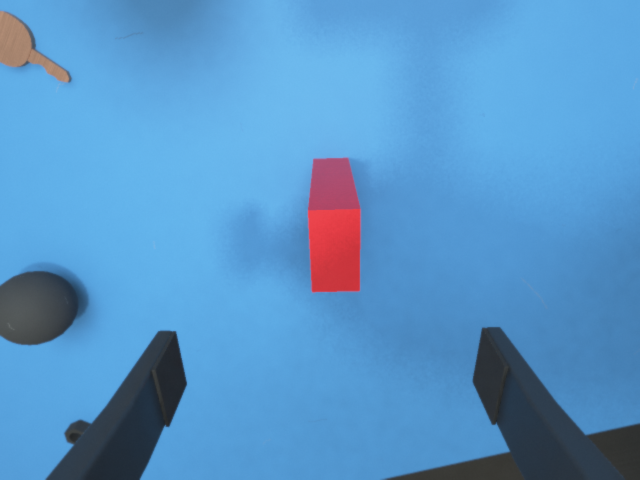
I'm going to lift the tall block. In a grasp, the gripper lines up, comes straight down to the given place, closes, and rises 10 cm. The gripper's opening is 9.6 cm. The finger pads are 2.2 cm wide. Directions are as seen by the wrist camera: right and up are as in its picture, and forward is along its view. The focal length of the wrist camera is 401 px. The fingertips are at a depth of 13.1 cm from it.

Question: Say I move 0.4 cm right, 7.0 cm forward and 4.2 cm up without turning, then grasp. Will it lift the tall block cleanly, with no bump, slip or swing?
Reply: Yes

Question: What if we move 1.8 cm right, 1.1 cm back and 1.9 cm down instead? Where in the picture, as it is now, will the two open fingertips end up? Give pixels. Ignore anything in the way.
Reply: (230, 431) and (552, 429)

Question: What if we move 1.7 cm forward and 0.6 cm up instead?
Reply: (198, 327) and (458, 324)

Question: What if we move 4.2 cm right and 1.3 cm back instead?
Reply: (309, 371) and (638, 368)

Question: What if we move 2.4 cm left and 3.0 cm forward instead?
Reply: (147, 336) and (386, 333)
